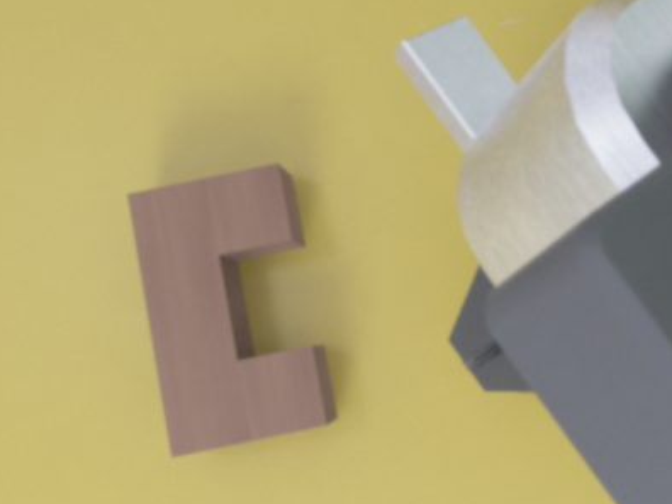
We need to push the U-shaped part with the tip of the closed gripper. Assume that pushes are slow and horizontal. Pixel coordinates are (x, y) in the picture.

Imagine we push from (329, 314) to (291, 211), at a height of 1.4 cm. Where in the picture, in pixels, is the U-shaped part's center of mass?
(226, 311)

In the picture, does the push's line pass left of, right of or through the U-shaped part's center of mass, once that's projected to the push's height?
Right of it

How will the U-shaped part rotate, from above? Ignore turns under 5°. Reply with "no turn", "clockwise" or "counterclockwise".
counterclockwise
